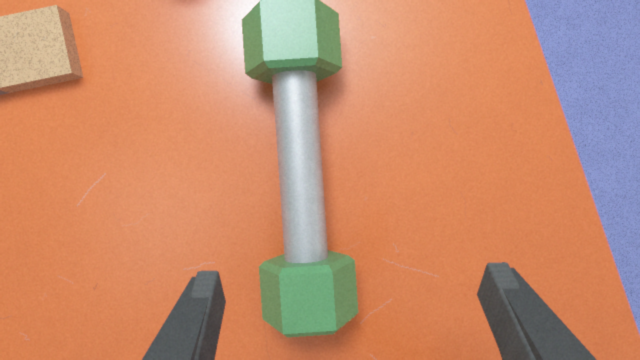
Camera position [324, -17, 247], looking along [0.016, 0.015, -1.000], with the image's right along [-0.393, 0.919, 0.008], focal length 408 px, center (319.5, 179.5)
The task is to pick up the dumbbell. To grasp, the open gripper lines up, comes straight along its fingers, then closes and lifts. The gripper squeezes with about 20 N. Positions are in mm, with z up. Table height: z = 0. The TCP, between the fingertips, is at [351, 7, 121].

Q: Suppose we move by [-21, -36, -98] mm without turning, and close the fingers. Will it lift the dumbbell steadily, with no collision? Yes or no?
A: Yes

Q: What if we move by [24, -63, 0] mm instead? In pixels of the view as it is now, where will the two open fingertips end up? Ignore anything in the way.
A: [3, 279] and [263, 271]

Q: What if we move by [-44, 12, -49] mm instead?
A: [315, 170] and [502, 165]

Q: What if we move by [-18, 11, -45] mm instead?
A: [287, 226] and [478, 221]

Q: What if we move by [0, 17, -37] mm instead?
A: [284, 277] and [483, 271]
